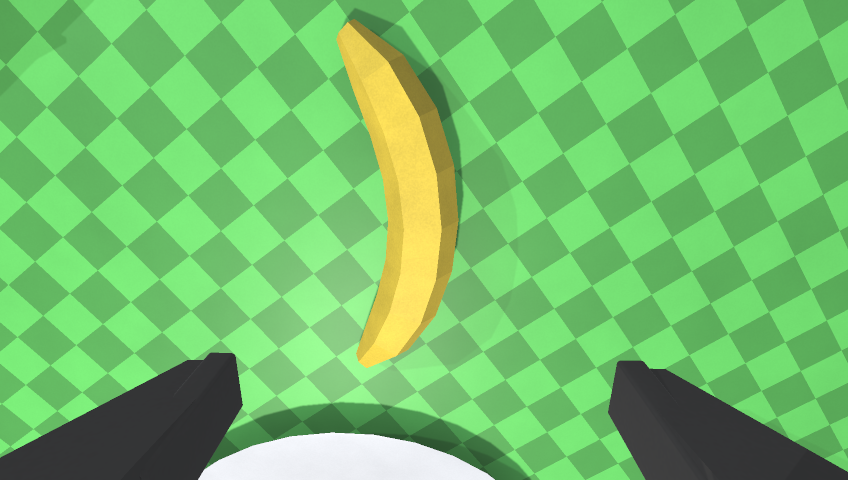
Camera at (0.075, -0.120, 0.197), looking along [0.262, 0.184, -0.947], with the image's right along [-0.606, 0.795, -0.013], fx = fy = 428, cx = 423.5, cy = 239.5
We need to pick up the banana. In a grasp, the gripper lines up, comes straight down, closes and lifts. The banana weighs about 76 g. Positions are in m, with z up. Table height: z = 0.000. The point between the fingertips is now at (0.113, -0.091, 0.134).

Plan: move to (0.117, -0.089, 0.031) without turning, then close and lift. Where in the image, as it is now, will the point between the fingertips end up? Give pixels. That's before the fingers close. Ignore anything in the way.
(427, 230)

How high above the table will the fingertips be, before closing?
0.031 m

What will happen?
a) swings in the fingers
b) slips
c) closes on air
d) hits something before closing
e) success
c

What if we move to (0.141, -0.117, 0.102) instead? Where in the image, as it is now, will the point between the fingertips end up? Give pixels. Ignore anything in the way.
(276, 321)

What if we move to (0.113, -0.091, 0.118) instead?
(425, 335)
